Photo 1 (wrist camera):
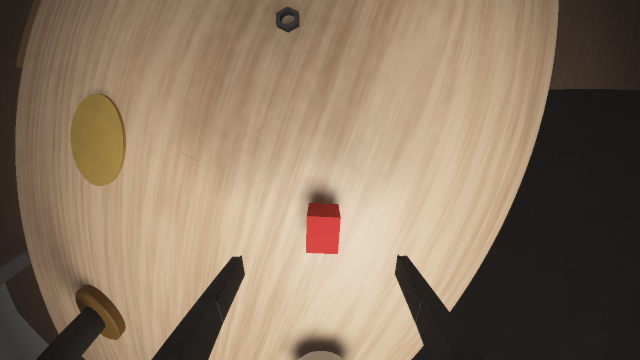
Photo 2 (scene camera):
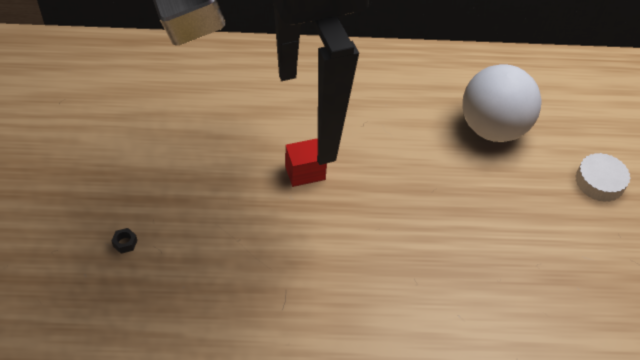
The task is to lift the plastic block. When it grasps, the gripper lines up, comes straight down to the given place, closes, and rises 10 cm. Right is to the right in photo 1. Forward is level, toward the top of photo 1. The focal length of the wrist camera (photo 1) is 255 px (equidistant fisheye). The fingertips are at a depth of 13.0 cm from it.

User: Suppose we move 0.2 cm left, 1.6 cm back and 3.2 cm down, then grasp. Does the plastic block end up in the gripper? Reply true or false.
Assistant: false

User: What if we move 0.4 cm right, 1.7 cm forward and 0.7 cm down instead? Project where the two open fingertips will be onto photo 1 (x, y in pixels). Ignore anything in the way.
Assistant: (249, 233) and (402, 231)

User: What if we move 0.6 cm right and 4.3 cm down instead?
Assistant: (269, 232) and (388, 231)

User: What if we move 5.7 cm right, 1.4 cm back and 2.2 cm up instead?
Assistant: (351, 314) and (493, 294)

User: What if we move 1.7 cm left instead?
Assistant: (214, 262) and (364, 266)
